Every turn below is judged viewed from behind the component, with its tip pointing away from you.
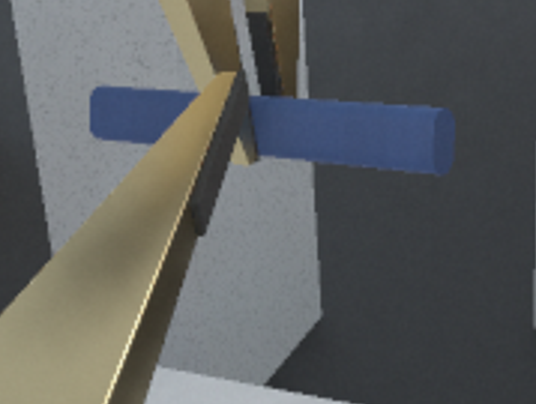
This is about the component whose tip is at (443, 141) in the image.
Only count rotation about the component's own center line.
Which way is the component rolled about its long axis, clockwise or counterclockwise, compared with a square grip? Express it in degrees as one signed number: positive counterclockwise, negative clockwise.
+15
